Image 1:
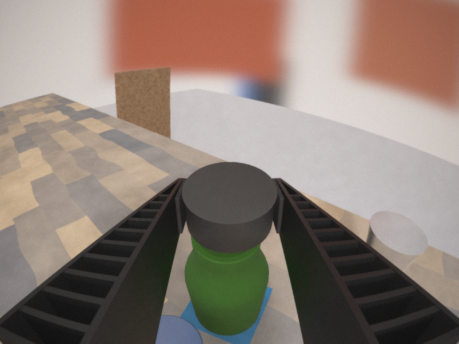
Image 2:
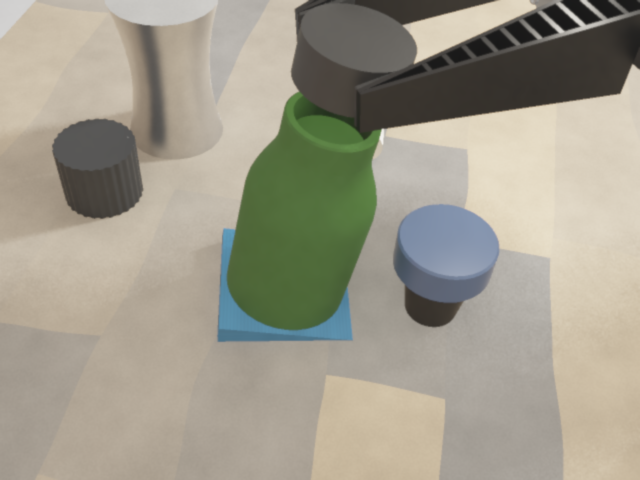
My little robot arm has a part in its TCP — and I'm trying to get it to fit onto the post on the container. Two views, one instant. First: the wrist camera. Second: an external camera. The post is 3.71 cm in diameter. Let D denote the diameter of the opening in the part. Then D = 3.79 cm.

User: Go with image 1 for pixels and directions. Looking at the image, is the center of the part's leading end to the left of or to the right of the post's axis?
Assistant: Right
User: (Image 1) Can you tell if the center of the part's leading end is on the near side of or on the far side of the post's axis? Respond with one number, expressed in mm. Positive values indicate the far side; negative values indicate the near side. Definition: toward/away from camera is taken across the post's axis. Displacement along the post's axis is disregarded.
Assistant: -2.4
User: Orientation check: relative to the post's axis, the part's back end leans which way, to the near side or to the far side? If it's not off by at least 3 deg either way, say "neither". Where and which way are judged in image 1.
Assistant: neither
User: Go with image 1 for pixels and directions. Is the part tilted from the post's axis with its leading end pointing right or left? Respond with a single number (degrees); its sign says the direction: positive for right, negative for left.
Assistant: -0.1
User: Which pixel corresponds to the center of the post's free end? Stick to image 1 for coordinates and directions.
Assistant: (226, 233)
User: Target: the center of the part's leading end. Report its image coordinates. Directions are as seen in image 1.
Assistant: (229, 218)
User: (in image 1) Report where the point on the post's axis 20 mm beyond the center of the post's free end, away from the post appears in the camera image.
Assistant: (225, 206)
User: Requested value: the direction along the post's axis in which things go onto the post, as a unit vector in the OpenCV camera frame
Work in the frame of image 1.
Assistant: [0.00, 0.80, 0.60]
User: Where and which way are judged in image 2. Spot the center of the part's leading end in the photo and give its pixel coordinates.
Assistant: (346, 82)
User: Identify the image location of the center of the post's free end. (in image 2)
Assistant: (333, 117)
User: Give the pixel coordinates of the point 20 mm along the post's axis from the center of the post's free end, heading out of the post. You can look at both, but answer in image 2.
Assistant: (347, 71)
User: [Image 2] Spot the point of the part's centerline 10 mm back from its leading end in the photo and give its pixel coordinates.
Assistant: (353, 58)
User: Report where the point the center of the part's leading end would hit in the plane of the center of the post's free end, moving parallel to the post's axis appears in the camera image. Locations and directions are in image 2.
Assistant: (337, 113)
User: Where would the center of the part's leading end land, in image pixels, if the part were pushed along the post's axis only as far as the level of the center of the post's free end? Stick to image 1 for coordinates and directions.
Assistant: (229, 237)
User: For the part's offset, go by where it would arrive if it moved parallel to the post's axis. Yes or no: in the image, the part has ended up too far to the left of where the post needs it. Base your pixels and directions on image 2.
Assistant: No
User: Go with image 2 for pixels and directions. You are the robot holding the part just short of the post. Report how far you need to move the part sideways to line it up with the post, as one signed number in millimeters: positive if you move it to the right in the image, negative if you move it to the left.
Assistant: -0.8 mm
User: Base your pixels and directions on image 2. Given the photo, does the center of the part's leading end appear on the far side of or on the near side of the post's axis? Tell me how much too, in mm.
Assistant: 2.8 mm to the far side
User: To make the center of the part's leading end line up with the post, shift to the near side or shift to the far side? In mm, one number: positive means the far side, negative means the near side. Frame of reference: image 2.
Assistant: -2.8
